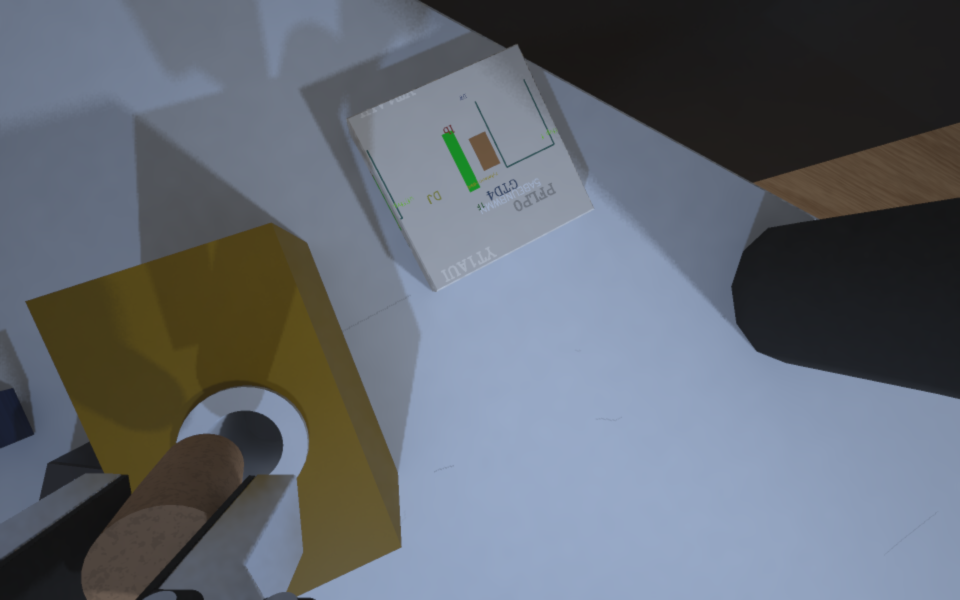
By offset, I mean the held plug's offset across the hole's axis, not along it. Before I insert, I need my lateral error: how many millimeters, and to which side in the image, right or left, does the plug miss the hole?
4.6 mm, left

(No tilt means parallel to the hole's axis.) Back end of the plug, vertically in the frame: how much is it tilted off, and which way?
4°, down

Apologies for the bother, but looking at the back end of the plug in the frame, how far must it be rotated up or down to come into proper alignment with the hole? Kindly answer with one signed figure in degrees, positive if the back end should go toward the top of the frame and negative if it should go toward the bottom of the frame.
+4°

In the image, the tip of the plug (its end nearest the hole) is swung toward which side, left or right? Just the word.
left

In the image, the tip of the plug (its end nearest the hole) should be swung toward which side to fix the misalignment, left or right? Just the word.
right
